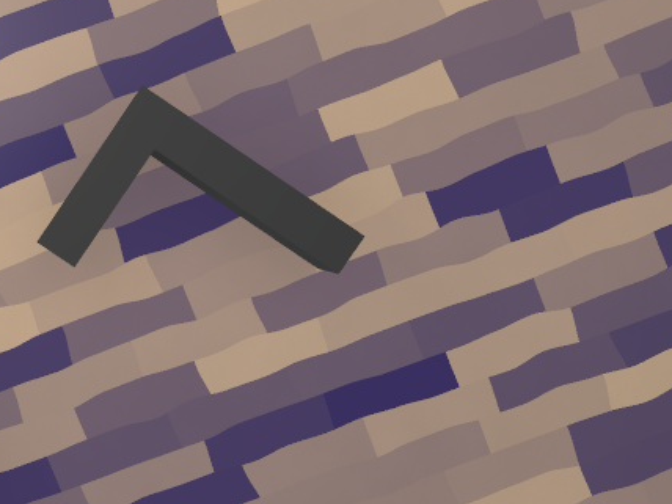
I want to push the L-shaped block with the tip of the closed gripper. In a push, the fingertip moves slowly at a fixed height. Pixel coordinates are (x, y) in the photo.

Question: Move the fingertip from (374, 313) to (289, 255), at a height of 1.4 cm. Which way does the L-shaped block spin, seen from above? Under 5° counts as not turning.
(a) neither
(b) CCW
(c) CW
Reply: a
